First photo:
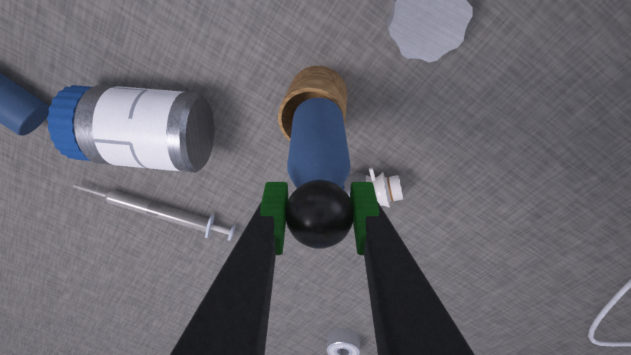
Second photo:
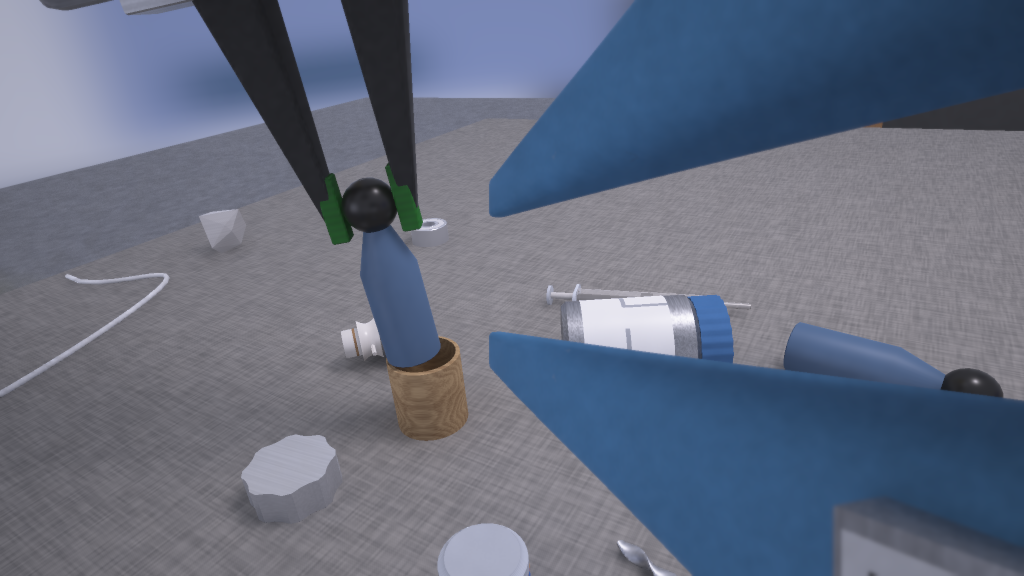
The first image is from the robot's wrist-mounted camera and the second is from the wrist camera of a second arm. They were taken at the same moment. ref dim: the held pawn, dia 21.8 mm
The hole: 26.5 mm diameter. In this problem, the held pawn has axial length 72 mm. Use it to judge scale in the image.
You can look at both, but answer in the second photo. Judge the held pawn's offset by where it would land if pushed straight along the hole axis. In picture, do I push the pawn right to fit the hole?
Yes
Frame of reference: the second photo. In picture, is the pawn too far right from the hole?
No
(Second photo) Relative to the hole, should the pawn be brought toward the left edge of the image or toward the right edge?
It should be brought toward the right edge.
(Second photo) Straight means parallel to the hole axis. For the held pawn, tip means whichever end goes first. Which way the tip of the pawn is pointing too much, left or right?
It points too much to the right.
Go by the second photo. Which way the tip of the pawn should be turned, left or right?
It should be turned to the left.
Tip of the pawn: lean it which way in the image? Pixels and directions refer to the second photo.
Left
